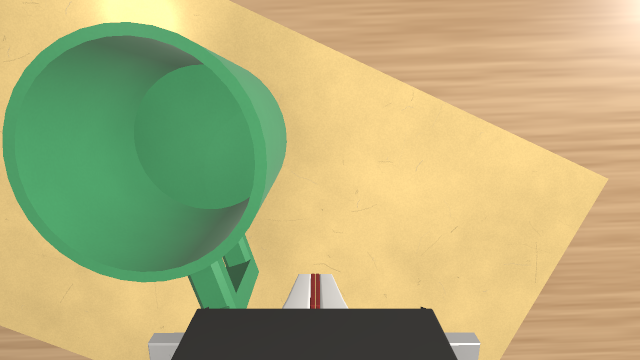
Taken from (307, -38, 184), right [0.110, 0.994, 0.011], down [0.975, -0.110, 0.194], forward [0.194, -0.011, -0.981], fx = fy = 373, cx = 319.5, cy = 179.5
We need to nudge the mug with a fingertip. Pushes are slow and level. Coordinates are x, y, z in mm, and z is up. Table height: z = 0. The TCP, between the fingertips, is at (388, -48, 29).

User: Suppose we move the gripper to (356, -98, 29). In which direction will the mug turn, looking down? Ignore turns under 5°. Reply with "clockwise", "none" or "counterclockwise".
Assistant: clockwise
